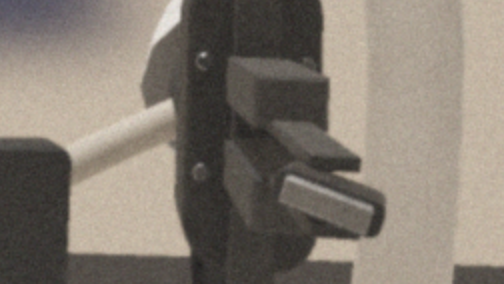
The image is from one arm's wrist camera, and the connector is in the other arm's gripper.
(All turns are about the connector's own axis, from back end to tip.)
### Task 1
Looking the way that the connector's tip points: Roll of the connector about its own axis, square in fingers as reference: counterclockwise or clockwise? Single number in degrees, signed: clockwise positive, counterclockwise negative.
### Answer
-16
